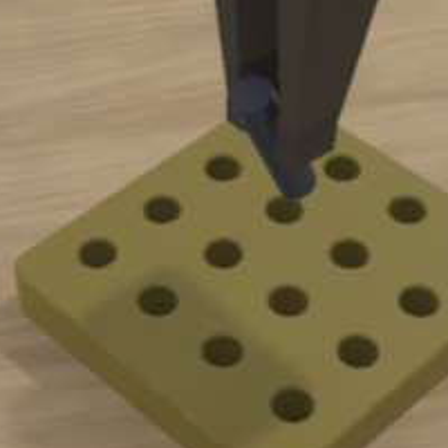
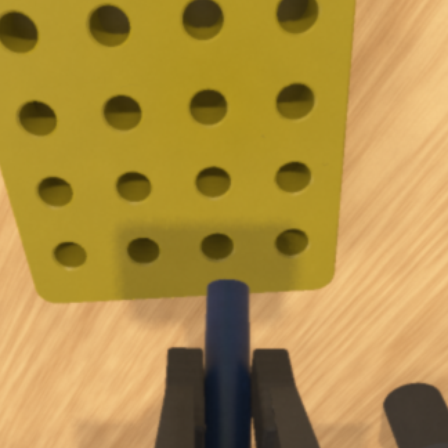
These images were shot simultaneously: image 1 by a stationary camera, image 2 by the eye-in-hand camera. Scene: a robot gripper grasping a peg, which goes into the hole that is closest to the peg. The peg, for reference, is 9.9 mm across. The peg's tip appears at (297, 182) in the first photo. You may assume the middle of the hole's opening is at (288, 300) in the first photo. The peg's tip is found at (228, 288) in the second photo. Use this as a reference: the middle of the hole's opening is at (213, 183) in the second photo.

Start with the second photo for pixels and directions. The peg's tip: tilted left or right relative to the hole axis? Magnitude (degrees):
Right, 5°

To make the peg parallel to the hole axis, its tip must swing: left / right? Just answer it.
Left

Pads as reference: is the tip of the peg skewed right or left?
Right

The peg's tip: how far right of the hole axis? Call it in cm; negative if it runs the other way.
0.19

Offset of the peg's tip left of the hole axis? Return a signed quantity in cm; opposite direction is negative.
-0.19

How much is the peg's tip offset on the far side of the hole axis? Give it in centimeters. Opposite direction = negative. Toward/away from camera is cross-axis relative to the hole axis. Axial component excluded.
0.17

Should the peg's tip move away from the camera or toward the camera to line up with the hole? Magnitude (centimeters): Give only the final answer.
Toward, 0.17 cm

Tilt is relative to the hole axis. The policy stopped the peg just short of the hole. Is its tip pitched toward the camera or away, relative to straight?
Its tip is pitched toward the camera.

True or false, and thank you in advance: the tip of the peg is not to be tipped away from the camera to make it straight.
False
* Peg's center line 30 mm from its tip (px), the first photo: (260, 112)
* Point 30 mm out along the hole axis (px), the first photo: (293, 221)
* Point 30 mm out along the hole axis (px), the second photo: (216, 241)
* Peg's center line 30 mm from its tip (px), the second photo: (226, 432)
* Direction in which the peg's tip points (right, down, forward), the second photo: [0.05, -0.78, 0.62]
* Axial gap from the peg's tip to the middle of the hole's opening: 4.59 cm
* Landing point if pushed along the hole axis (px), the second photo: (219, 187)
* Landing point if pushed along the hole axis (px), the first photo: (289, 307)

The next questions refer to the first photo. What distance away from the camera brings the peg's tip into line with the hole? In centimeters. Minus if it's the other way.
0.26

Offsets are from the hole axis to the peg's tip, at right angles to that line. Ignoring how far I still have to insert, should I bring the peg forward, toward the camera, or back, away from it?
I should bring it back.

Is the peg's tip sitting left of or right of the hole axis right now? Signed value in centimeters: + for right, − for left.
0.04
